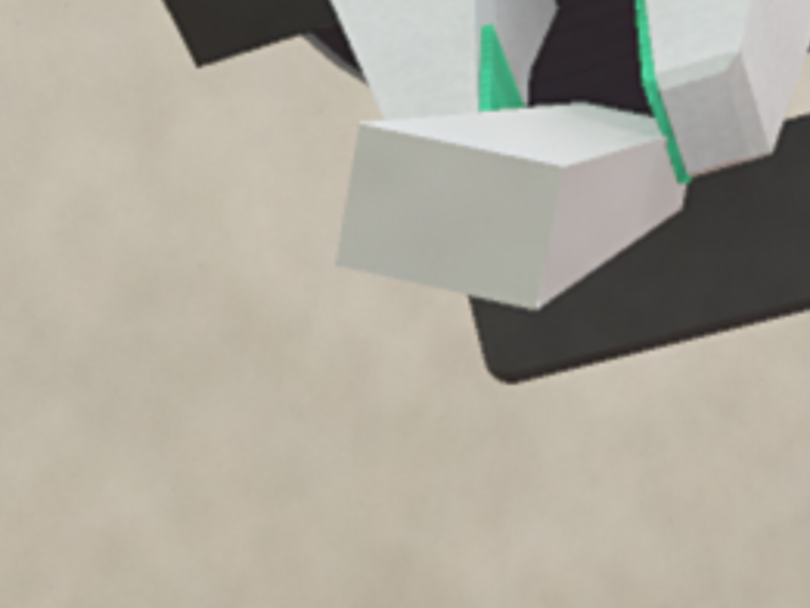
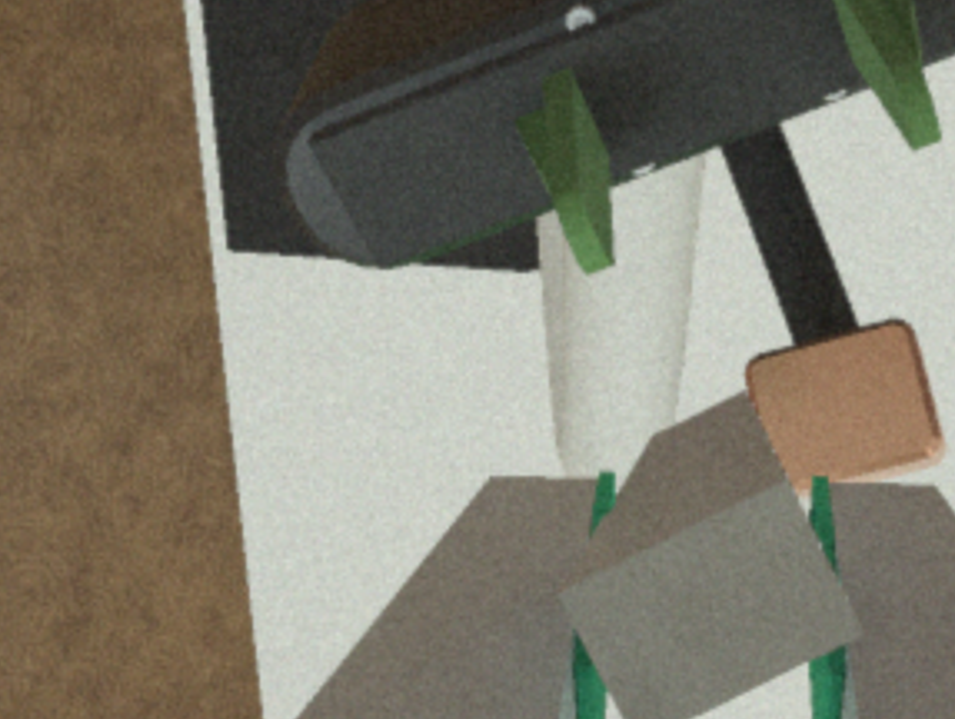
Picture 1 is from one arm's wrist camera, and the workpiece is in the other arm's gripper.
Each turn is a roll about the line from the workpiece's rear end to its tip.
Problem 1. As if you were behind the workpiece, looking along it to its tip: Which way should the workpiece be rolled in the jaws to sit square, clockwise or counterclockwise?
Clockwise

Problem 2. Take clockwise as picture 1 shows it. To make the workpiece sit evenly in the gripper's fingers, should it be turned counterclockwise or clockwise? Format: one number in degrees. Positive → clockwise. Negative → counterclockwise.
-27.6

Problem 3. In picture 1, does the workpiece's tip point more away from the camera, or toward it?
Toward
